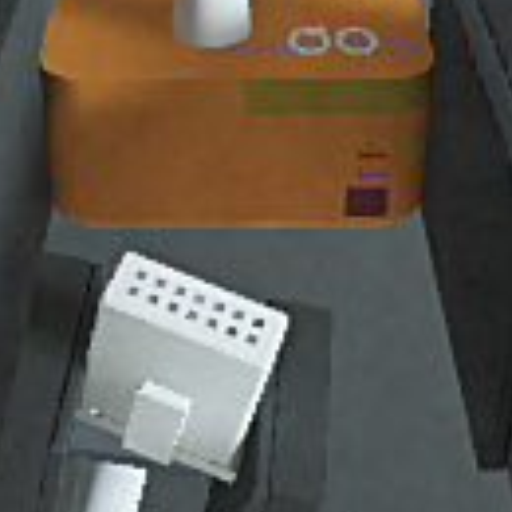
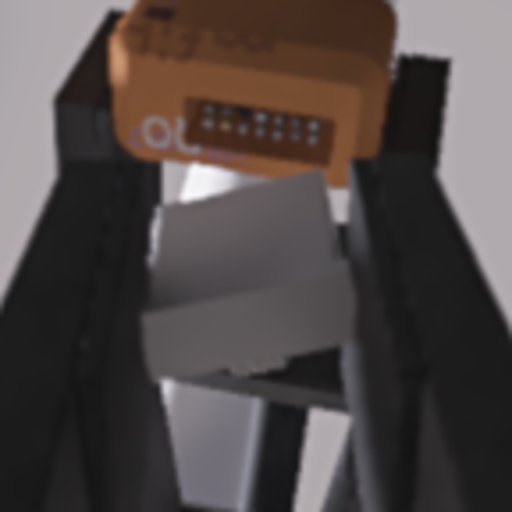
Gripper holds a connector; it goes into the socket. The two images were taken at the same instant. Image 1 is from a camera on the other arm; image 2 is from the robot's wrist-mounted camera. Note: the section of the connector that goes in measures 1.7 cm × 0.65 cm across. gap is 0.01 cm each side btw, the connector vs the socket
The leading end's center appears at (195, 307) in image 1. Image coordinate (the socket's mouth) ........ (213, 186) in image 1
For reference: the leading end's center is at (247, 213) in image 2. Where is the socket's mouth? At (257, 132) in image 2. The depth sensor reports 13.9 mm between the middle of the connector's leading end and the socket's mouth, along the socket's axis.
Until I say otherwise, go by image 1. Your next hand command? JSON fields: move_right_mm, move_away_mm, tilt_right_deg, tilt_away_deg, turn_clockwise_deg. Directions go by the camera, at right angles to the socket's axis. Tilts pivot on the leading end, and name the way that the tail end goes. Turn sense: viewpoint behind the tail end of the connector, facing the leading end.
{"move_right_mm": 1.8, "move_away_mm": -0.1, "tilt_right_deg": 11, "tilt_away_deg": -13, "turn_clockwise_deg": 17}
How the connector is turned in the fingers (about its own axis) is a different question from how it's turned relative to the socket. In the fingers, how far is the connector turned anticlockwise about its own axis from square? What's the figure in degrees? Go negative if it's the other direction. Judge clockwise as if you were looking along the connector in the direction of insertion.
13
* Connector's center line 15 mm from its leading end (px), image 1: (169, 391)
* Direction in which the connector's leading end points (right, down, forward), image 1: [0.20, -0.73, -0.65]
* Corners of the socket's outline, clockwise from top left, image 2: (182, 95), (337, 119), (331, 168), (182, 144)
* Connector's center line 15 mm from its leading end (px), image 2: (248, 293)
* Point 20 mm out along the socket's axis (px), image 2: (216, 250)
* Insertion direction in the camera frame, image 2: [0.19, -0.63, 0.76]
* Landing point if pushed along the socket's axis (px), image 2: (273, 134)
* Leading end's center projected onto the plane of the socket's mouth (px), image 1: (193, 186)
